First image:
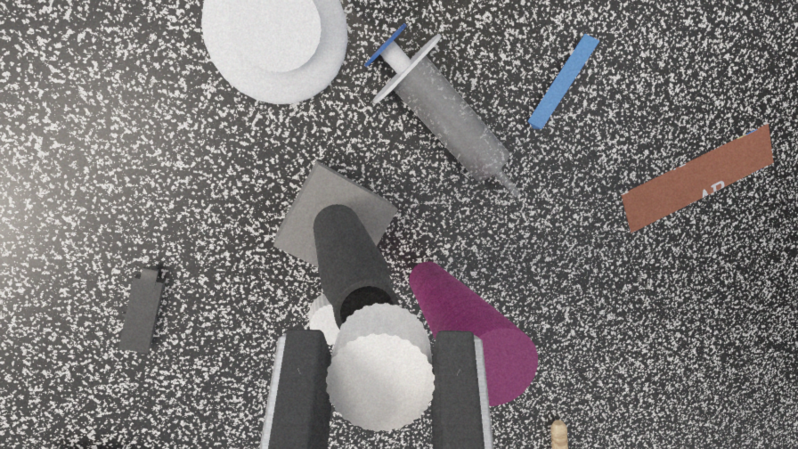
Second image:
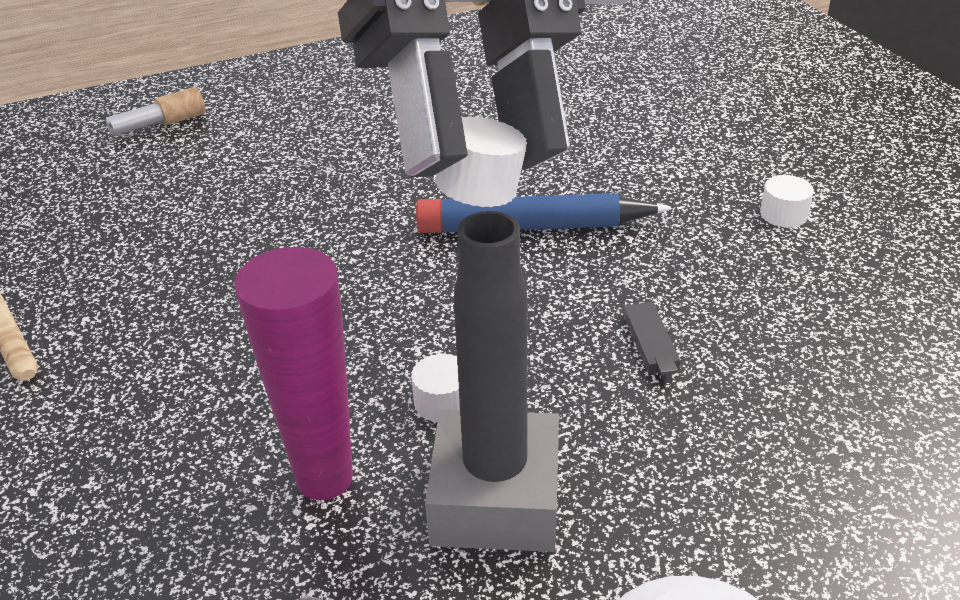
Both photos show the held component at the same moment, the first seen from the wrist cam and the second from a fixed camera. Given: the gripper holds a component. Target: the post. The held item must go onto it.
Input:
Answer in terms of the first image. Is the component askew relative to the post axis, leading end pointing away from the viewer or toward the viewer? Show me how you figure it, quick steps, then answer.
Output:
Leading end at (382, 347)
10 mm back along its center line: (381, 368)
If it were straight, that would be at (390, 368)
The difference has a component of 2.9 px toward the viewer
At about 3.79 px/mm, that's 2.9 / 3.79 = 0.8 mm
Its rear end leans asin(0.8 / 10) = 5° that way, so its leading end points away from the viewer
Answer: away

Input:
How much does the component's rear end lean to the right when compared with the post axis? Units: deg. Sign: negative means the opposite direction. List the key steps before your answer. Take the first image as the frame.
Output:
Leading end at (382, 347)
10 mm back along its center line: (381, 368)
If it were straight, that would be at (390, 368)
The difference has a component of 8.9 px to the left
At about 4.38 px/mm, that's 8.9 / 4.38 = 2.0 mm
Its rear end leans asin(2.0 / 10) = 12° that way, so its leading end points to the right
Answer: -12

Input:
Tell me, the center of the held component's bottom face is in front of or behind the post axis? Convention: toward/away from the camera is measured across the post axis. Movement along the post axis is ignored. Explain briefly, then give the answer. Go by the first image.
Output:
The first image: leading end at (382, 347), post at (367, 311)
The second image: leading end at (475, 185), post at (488, 228)
Let g be the gap along the axis, d the offset away from the first image's camera, and s the offset to the right in the first image
s ≈ 0.6 mm
In the first image it looks 9.6 mm out along the axis: 0.44 g + 0.9 d = 9.6
In the second image it looks 12.2 mm out along the axis: 0.82 g + 0.42 d - 0.4 s = 12.2
Solving: g = 13.0 mm, d = 4.3 mm
Answer: behind
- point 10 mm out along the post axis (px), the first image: (373, 328)
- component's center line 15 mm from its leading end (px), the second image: (484, 139)
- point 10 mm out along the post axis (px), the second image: (487, 199)
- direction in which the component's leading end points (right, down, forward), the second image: [-0.17, 0.81, 0.55]
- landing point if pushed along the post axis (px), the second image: (476, 223)
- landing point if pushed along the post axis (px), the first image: (374, 324)
